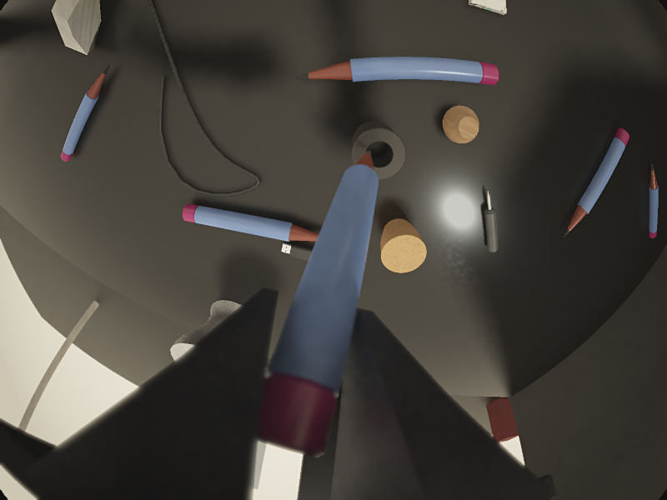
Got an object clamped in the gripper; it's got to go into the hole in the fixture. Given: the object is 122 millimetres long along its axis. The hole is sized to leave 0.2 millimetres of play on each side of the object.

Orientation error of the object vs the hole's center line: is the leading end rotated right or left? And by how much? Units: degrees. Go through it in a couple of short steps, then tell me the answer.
Leading end at (368,151)
50 mm back along its center line: (353,204)
If it were straight, that would be at (377,186)
The difference has a component of 22.3 px left
At about 3.07 px/mm, that's 22.3 / 3.07 = 7.3 mm
Its back end leans asin(7.3 / 50) = 8° that way, so its leading end points right
So: Right, 8°
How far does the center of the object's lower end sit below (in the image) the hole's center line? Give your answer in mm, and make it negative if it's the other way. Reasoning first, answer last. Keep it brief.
Leading end at (368,151), hole at (379,154)
Gap along the axis ≈ 2.9 mm
Pushed straight in, it lands at (368,150)
Its miss has a component of 3.9 px up in the image
Scale that way ≈ 1.87 px/mm
Offset = 3.9 / 1.87 = 2.1 mm
So: -2.1
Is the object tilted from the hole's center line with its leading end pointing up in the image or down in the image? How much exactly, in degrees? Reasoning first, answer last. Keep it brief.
Leading end at (368,151)
50 mm back along its center line: (353,204)
If it were straight, that would be at (377,186)
The difference has a component of 20.0 px down in the image
At about 2.82 px/mm, that's 20.0 / 2.82 = 7.1 mm
Its back end leans asin(7.1 / 50) = 8° that way, so its leading end points up in the image
So: Up, 8°
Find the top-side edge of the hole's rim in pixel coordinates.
(380,141)
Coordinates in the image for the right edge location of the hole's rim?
(393,155)
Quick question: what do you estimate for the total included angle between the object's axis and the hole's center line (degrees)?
12°
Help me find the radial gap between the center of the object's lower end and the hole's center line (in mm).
6.2 mm
